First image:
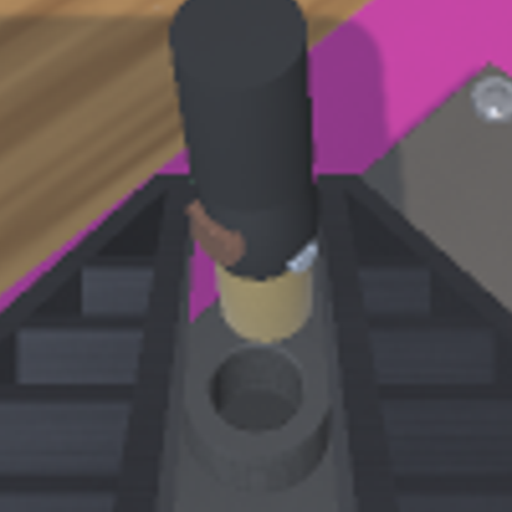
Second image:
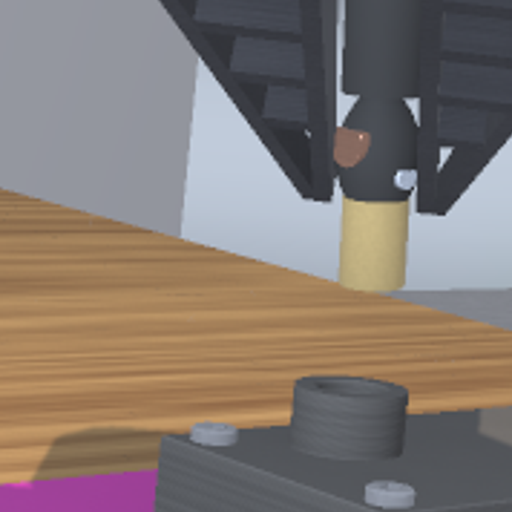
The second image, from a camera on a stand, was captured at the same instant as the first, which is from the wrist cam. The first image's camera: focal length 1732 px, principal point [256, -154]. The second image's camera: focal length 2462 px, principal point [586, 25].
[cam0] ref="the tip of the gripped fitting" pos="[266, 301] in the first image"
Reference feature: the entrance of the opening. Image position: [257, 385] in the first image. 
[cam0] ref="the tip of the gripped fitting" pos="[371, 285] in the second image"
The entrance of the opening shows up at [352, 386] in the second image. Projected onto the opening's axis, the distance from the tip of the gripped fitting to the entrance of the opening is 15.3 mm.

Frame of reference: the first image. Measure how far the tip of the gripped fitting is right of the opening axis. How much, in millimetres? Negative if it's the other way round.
+1.3

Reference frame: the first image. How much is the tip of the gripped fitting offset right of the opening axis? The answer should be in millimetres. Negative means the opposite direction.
+1.3

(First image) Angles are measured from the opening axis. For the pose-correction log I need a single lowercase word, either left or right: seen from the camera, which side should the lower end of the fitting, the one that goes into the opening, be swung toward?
left

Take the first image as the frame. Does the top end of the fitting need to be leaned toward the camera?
No

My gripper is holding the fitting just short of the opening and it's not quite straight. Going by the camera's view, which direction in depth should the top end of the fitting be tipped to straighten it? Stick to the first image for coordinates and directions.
Away from the camera

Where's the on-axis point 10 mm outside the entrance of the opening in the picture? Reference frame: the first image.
[256, 339]

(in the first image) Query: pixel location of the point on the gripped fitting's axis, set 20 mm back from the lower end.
[256, 205]

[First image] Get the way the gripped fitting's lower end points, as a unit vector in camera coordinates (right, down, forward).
[0.06, 0.68, 0.73]

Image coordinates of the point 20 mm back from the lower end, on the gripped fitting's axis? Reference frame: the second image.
[378, 153]

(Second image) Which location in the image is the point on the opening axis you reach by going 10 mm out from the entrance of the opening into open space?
[358, 320]

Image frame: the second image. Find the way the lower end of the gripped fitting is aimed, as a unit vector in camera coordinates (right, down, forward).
[-0.06, 0.99, 0.10]

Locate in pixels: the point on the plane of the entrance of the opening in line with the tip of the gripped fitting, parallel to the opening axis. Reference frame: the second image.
[361, 385]

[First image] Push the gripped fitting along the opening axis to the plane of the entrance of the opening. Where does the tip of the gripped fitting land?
[268, 374]

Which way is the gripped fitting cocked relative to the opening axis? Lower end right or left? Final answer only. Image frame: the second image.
Right
